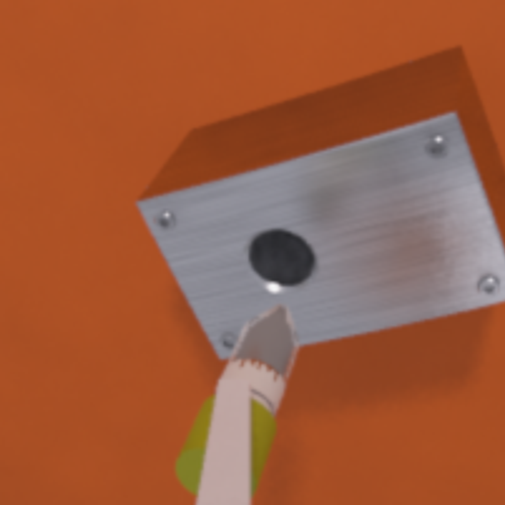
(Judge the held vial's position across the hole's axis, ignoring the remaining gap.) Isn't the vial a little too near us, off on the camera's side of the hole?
Yes
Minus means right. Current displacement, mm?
-4 mm
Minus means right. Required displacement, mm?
4 mm
